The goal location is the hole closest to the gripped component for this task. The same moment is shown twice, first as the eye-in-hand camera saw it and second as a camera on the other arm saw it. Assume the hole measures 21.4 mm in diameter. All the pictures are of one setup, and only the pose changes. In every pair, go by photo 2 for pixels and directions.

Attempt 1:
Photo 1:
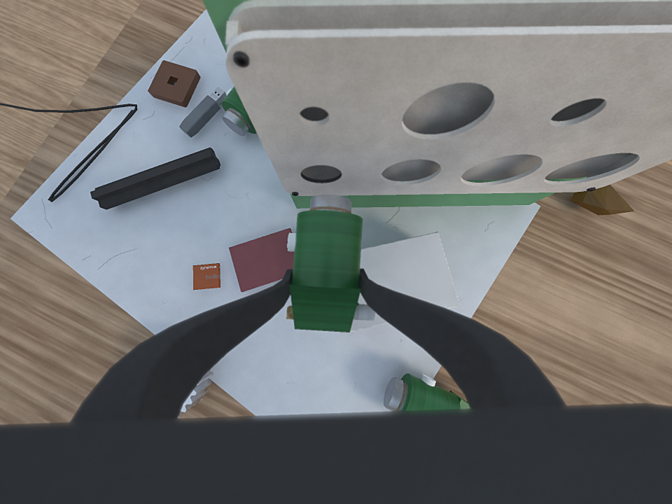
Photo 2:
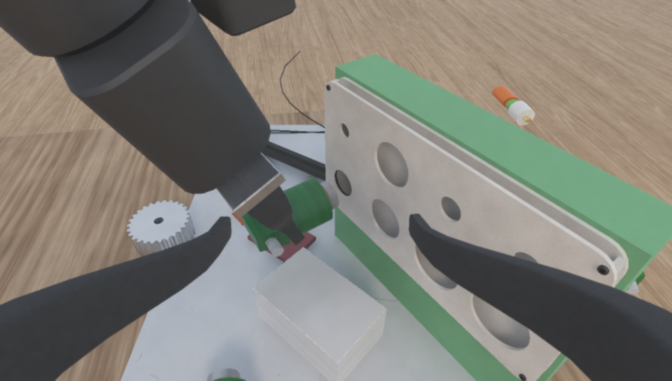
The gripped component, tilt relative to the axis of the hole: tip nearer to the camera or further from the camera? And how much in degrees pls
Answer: nearer, 6°
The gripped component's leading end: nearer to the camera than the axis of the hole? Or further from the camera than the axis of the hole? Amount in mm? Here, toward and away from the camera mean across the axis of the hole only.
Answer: nearer, 3.5 mm
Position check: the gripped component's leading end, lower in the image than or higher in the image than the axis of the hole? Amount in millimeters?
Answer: lower, 3.6 mm

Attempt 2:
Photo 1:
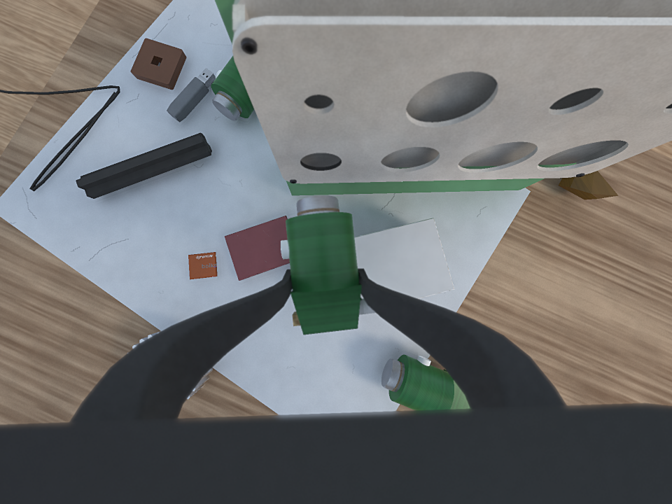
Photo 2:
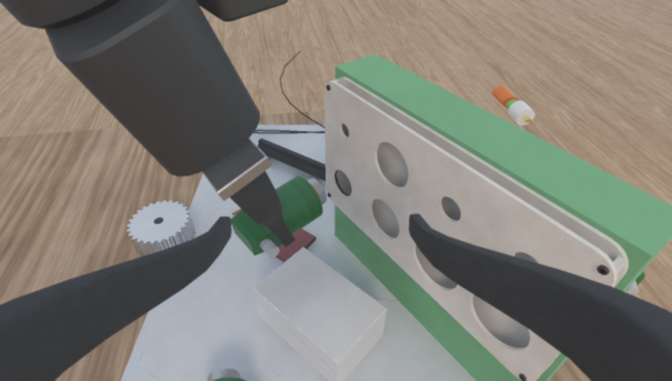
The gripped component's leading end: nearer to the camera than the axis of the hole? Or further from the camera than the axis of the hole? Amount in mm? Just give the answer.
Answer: further, 0.3 mm
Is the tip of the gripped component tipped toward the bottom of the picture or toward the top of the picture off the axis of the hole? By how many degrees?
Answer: up, 6°
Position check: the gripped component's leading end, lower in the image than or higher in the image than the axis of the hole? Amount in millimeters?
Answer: higher, 3.2 mm

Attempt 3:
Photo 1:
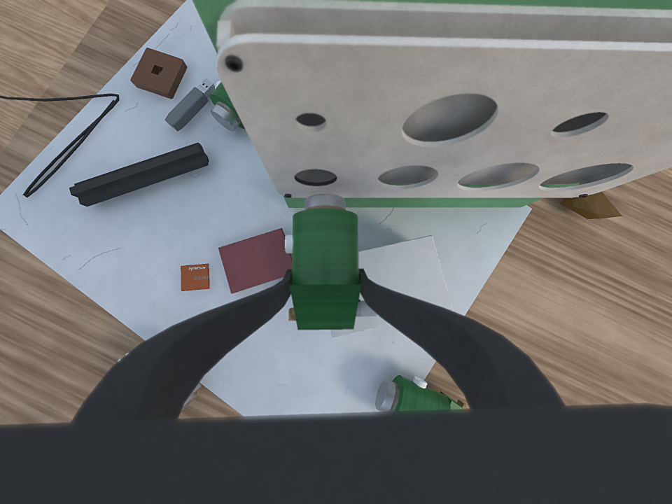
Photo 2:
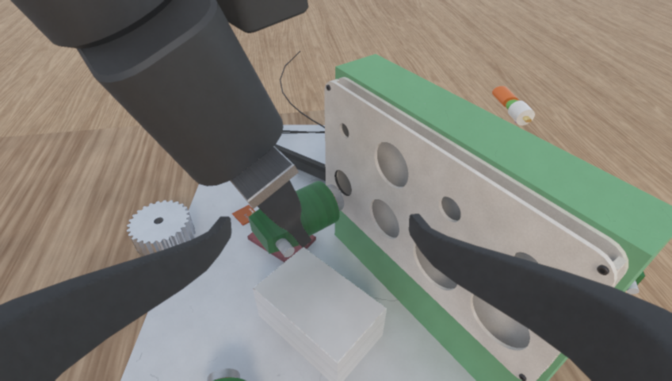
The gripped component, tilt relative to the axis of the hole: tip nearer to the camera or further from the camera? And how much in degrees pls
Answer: 0°
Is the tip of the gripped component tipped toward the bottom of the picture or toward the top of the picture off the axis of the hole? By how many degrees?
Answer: 0°
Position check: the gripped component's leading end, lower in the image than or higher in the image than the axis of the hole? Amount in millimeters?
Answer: lower, 6.9 mm

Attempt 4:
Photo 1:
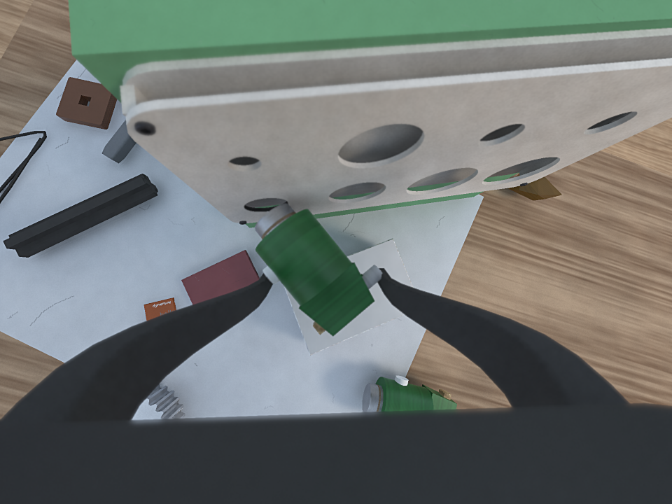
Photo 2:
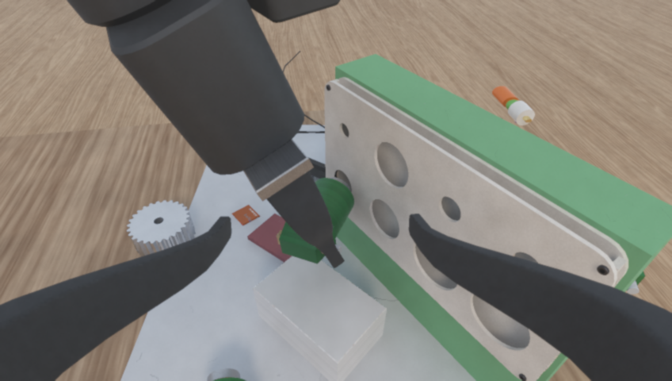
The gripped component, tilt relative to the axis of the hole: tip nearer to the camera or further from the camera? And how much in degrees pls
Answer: further, 20°
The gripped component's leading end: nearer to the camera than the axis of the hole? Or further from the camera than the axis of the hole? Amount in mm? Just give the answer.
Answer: nearer, 0.3 mm
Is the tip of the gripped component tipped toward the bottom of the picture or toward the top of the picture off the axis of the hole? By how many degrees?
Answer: up, 23°
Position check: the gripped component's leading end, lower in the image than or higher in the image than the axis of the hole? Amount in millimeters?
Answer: lower, 1.8 mm

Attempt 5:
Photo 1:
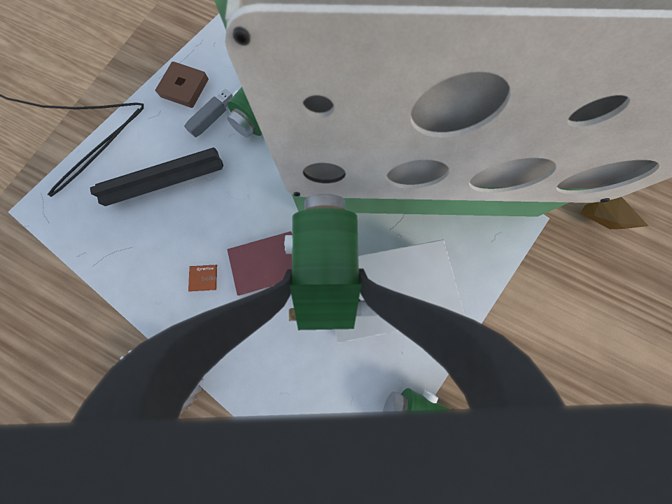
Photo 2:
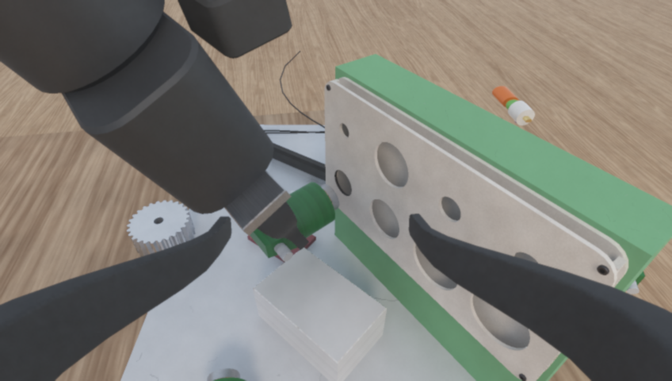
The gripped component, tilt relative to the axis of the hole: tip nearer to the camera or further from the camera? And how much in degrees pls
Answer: nearer, 1°
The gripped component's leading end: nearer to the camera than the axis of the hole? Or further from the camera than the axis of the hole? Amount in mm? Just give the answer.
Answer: further, 5.1 mm
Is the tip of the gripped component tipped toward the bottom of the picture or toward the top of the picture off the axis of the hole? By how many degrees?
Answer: up, 4°
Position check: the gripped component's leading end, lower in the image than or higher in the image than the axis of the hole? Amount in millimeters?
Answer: lower, 4.9 mm
